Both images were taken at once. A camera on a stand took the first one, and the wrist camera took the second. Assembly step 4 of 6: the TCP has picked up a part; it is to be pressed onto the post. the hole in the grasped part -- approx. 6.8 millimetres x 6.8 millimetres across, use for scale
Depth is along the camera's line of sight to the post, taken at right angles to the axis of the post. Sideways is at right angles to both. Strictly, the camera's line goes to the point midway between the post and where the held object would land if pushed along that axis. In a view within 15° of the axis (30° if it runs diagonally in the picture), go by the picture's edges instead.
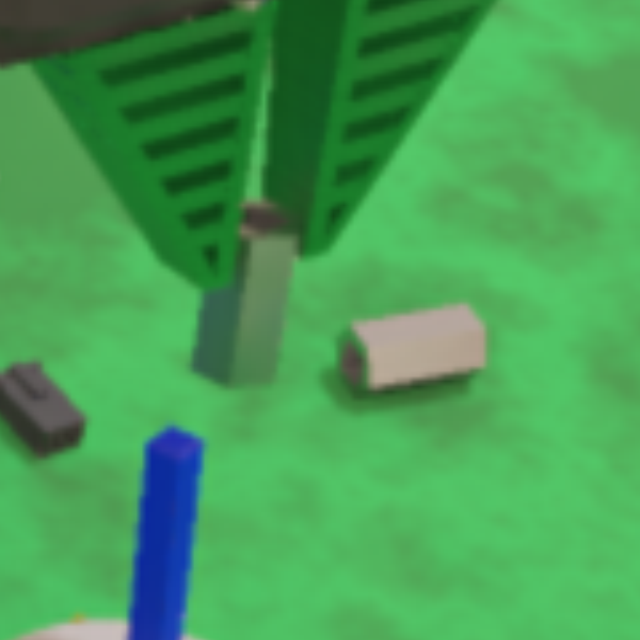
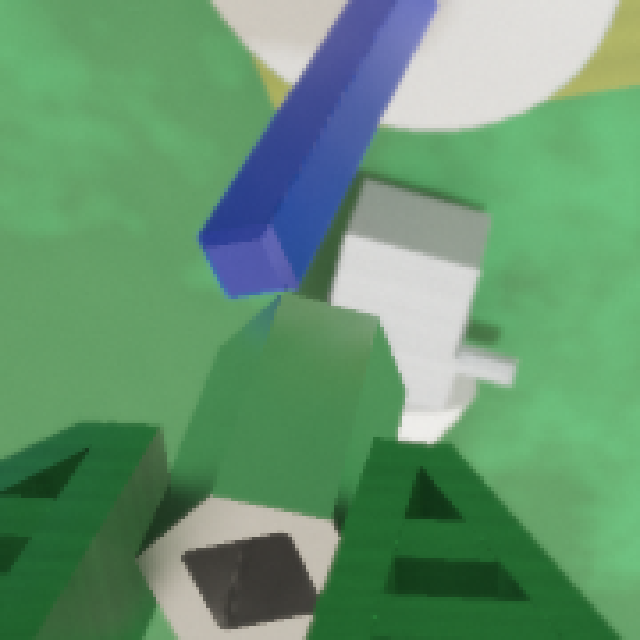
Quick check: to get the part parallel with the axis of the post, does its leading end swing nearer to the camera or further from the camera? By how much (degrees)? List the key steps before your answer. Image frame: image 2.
If it were straight, the part would be seen about 42° from end-on
It's seen about 35° from end-on
Its tail end leans 42 - 35 = 7° nearer to the camera, so its leading end points further from the camera
Answer: Nearer, 7°
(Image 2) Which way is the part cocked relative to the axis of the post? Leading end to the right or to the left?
Left
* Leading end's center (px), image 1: (233, 368)
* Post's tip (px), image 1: (175, 437)
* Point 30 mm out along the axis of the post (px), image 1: (194, 262)
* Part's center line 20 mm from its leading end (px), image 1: (253, 241)
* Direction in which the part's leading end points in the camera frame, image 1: [-0.05, 0.86, 0.52]
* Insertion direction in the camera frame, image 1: [0.01, 0.78, 0.62]
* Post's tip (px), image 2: (244, 267)
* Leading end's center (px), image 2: (315, 367)
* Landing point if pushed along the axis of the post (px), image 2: (349, 292)
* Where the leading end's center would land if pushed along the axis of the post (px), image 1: (227, 424)
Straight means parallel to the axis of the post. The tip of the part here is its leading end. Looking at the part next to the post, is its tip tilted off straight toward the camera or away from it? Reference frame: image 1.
Its tip is tilted off toward the camera.
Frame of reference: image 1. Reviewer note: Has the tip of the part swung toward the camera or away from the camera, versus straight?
The tip has swung 8° toward the camera.
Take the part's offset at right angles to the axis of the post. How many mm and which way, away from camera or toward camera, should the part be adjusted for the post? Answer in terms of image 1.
4.4 mm toward the camera.
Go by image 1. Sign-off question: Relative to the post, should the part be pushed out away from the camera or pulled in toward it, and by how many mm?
In toward the camera, 4.4 mm
